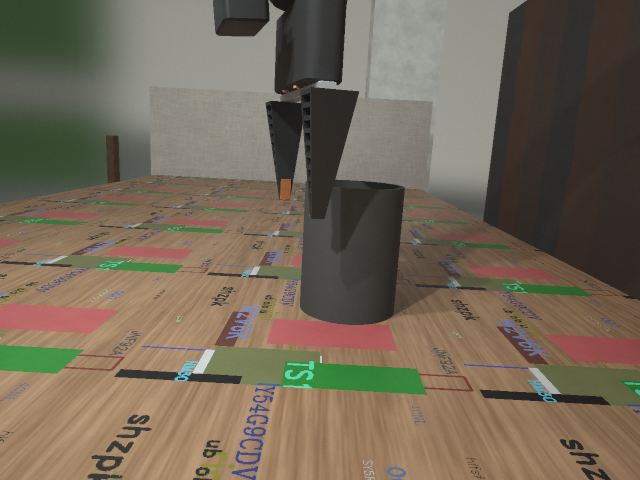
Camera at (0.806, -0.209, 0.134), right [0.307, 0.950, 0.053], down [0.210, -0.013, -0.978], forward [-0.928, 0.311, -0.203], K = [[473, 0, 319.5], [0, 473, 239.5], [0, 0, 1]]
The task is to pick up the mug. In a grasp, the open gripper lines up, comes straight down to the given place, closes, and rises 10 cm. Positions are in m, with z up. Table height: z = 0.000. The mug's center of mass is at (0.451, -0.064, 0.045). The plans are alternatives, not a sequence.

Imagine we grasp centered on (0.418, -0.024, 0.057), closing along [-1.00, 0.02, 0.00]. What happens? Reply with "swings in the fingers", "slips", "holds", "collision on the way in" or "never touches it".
collision on the way in

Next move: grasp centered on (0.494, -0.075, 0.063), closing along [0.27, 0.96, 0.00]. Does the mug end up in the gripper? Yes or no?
No

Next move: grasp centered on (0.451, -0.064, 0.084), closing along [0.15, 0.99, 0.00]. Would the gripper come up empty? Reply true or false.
false

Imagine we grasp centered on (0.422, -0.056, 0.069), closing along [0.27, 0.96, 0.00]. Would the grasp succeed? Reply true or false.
true

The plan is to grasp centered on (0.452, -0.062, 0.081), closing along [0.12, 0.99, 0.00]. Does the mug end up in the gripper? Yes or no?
Yes
